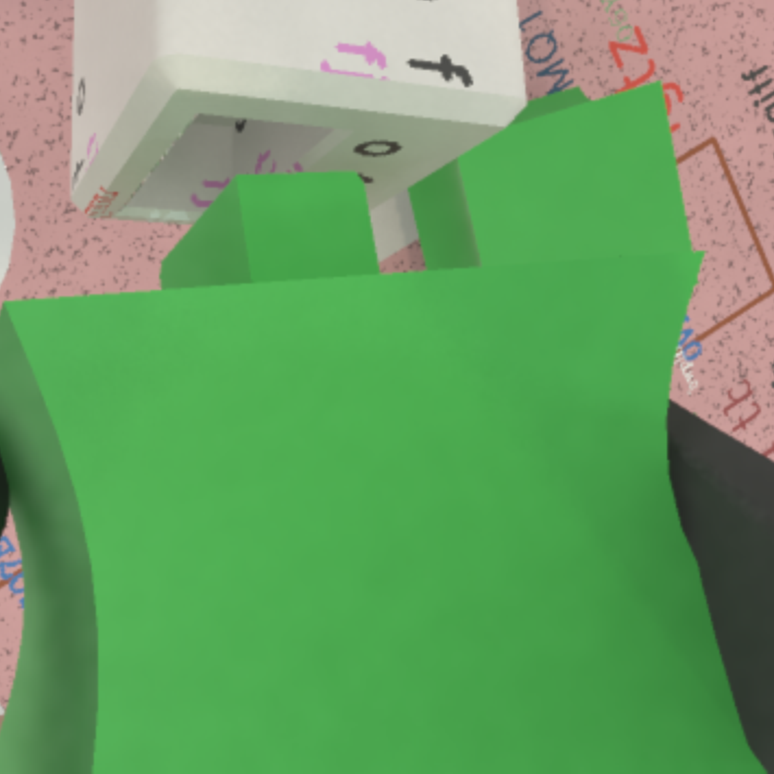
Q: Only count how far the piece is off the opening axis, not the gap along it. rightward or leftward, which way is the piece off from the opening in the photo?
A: rightward

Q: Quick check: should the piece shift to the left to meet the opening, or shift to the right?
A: It should shift to the left.

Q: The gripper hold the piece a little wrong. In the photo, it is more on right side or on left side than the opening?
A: Right side

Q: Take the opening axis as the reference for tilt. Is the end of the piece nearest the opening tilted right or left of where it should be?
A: left

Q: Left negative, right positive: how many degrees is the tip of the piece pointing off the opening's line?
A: -7°

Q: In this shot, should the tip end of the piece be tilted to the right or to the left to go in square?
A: It should be tilted to the right.

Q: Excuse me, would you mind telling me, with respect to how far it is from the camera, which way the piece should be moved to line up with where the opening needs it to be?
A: Farther from the camera
